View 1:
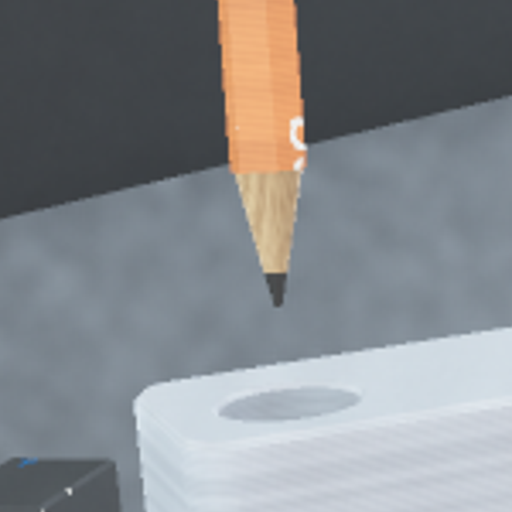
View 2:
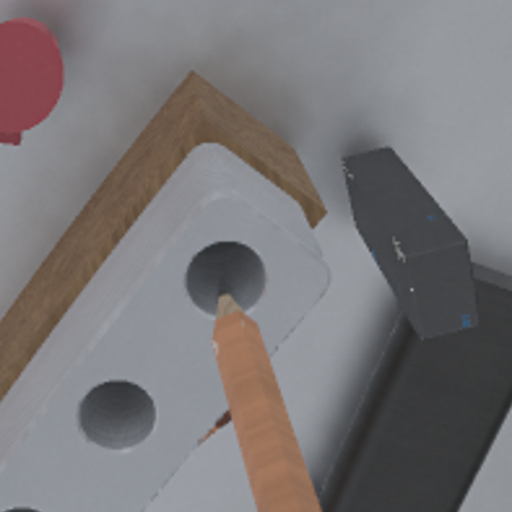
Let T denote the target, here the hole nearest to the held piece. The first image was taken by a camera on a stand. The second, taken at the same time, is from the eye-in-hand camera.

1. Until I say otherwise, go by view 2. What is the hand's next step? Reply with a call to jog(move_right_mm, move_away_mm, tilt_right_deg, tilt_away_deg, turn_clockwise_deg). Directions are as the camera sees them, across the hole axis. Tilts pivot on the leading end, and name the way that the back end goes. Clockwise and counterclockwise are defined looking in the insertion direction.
jog(1.2, 2.8, -2, -8, 0)
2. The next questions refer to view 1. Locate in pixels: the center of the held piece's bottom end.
x=278, y=306
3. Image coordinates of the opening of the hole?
x=289, y=400
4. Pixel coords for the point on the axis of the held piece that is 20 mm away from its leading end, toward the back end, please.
x=265, y=134
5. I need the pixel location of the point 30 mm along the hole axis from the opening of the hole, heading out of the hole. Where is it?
x=263, y=149
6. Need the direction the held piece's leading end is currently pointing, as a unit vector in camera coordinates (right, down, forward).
[0.07, 1.00, 0.00]
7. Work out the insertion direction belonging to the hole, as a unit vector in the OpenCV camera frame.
[0.10, 0.99, 0.13]
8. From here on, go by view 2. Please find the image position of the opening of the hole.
x=226, y=280
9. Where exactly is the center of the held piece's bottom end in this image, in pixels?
x=222, y=291
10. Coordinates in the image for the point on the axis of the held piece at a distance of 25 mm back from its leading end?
x=242, y=358
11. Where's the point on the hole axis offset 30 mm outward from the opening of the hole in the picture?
x=239, y=339
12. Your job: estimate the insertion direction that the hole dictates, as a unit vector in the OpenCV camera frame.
[-0.26, -0.49, 0.83]
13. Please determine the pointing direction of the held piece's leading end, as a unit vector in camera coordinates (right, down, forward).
[-0.30, -0.59, 0.75]
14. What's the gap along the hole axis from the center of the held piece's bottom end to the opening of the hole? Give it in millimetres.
12 mm
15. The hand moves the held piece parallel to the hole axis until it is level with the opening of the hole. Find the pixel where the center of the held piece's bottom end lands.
x=217, y=269
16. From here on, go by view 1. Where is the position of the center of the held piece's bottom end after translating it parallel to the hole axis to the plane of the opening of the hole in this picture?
x=288, y=407
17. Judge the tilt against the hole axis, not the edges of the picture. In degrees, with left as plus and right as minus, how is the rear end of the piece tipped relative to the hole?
-1.6°
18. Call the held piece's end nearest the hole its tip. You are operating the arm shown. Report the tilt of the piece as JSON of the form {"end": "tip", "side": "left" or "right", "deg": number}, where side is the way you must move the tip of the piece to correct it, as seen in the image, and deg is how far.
{"end": "tip", "side": "right", "deg": 1.6}
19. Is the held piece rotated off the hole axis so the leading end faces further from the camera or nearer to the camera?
Nearer
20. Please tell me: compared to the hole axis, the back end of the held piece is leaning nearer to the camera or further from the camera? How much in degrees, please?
7.7 degrees further
